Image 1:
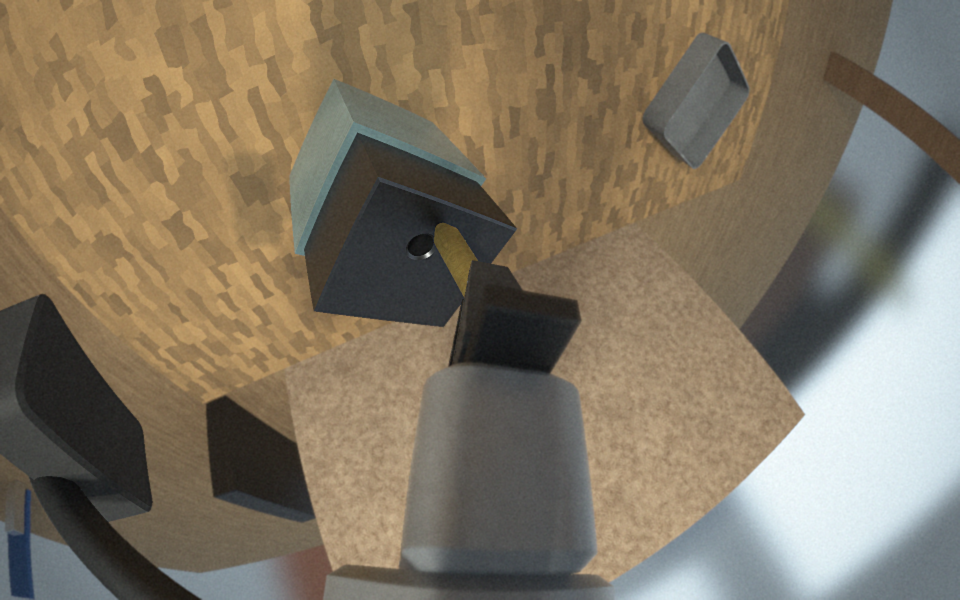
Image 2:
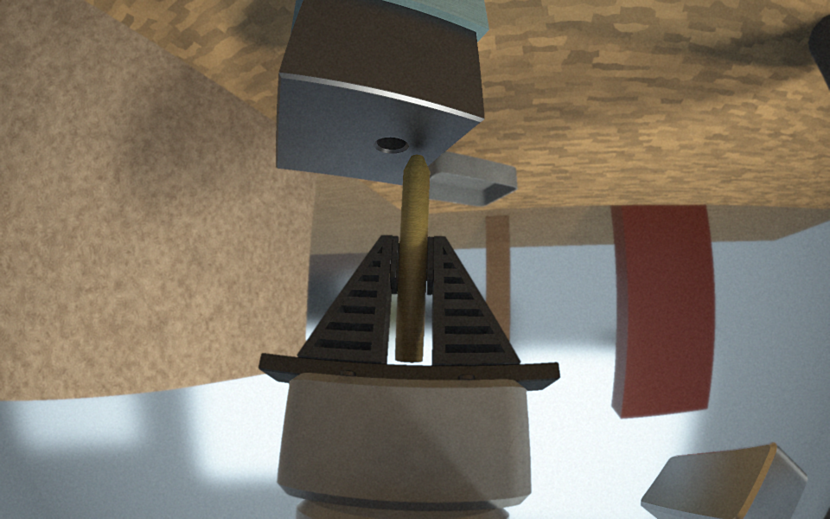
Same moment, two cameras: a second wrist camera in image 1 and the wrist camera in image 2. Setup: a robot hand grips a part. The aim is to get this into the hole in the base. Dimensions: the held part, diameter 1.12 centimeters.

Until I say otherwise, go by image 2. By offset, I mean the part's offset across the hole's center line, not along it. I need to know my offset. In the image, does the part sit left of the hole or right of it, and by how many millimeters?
Right of it, 11.1 mm
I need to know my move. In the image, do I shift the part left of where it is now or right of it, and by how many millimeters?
Left of it, 11.1 mm
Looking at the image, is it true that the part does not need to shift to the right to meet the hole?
Yes
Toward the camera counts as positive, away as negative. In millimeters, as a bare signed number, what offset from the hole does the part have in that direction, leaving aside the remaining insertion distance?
-6.0
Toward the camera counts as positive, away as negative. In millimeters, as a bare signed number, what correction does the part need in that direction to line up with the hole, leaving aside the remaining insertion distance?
6.0
